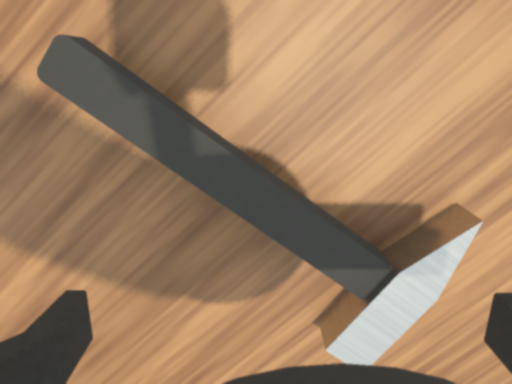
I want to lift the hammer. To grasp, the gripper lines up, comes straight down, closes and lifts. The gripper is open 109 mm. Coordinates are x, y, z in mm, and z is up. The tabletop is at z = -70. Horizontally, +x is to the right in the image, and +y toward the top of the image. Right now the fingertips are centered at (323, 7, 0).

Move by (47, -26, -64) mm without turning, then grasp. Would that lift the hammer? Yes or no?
Yes

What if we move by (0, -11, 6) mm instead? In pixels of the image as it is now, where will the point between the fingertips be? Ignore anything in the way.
(290, 366)

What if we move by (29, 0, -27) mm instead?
(368, 268)

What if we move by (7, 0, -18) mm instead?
(306, 282)

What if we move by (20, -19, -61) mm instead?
(323, 269)

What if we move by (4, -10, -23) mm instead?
(294, 301)

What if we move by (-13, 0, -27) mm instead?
(244, 268)

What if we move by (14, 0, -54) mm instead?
(312, 234)

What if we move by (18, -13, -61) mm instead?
(319, 255)
